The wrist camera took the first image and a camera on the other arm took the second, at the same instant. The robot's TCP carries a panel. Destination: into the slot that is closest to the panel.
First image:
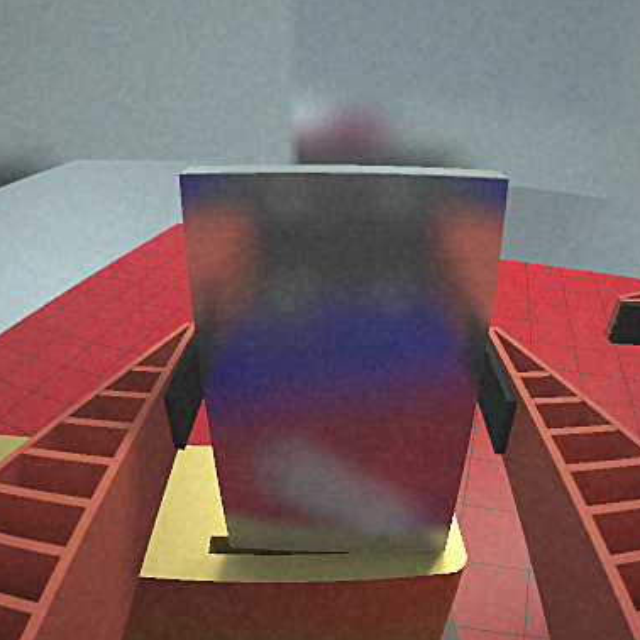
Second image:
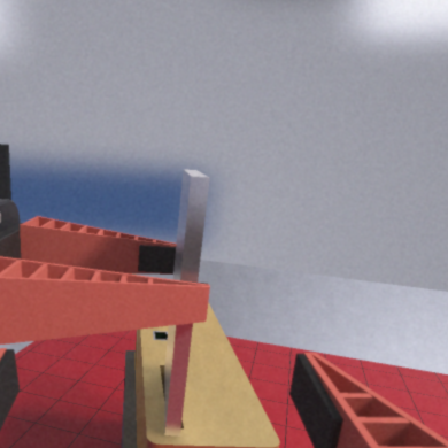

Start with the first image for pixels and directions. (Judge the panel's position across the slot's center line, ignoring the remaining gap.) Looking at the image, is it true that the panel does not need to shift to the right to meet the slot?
Yes
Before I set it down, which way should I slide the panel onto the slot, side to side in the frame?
Left
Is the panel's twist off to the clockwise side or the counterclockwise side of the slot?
clockwise
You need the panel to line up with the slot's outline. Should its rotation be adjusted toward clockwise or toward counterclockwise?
It should be adjusted toward counterclockwise.
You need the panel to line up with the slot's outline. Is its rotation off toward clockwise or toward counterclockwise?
It's off toward clockwise.
